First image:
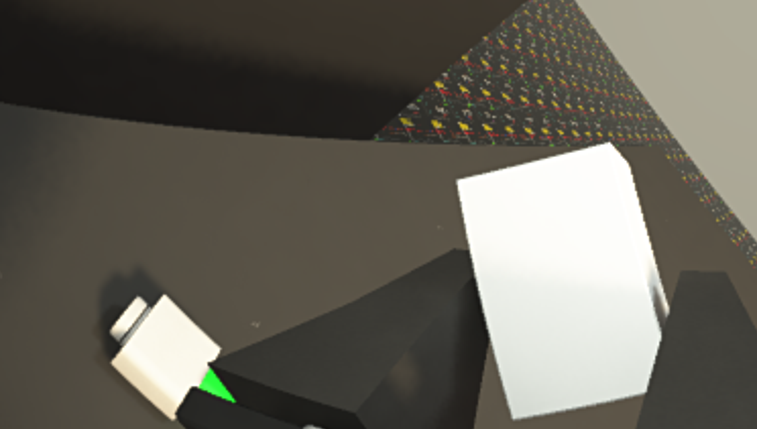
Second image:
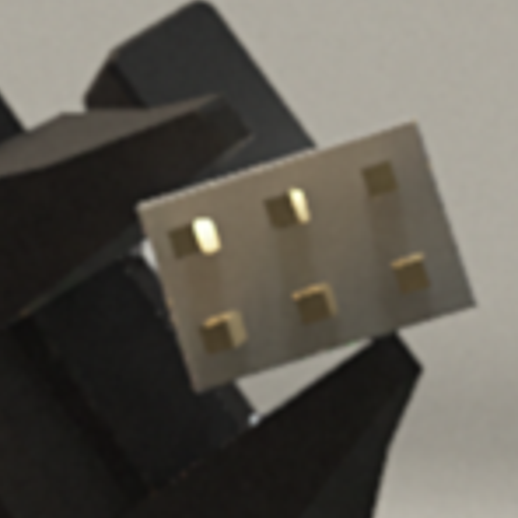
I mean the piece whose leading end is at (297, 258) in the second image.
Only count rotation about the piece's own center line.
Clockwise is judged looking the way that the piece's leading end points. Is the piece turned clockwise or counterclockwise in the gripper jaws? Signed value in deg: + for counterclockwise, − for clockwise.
18

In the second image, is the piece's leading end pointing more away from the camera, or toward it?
toward

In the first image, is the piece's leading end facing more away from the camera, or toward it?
away
